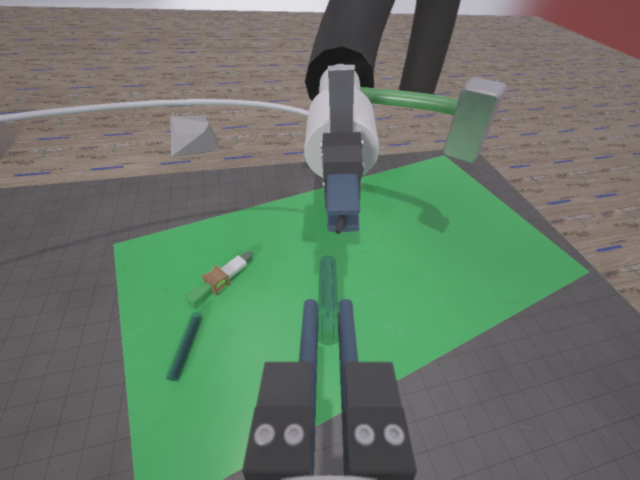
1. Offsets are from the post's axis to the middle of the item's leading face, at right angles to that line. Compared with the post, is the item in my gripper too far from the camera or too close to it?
It's too close to the camera.
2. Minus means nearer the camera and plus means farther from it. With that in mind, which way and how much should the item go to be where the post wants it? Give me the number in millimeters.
+3.0 mm
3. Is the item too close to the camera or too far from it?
Too close
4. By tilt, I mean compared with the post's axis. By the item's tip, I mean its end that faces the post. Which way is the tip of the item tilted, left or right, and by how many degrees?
Left, 10 degrees
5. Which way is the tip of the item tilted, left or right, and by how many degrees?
Left, 10 degrees
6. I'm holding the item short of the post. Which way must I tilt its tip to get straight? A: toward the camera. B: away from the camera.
A
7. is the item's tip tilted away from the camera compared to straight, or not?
yes
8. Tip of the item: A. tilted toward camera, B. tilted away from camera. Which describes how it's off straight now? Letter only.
B
